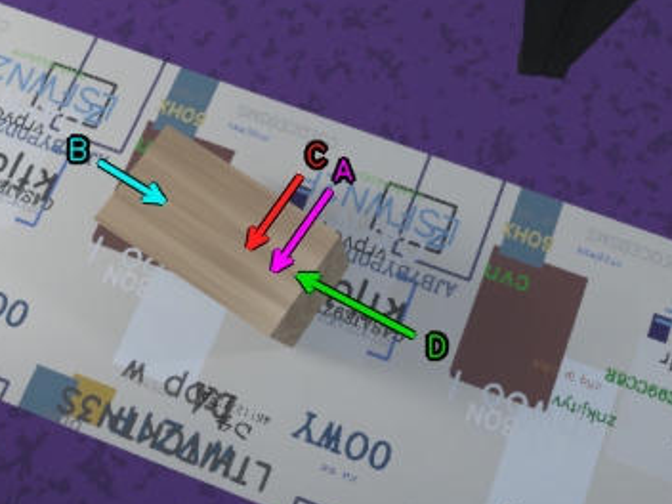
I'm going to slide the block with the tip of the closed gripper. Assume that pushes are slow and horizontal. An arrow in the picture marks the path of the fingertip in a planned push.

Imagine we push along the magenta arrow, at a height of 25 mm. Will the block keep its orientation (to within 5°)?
No
